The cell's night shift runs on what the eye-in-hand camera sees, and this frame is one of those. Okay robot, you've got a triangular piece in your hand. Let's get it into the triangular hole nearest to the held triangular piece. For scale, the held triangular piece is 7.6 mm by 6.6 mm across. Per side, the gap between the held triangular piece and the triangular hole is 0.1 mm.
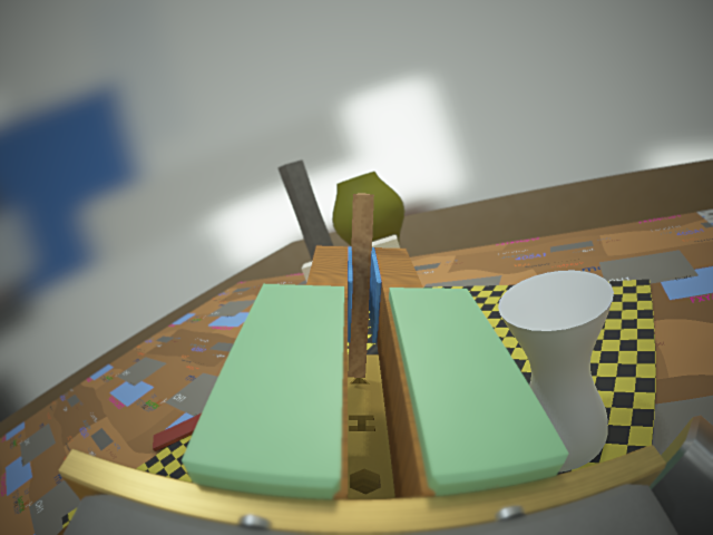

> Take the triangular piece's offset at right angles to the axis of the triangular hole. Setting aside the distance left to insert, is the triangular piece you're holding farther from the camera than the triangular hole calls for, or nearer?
Nearer
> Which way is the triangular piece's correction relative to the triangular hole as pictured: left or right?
Right
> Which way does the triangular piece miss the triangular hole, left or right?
left
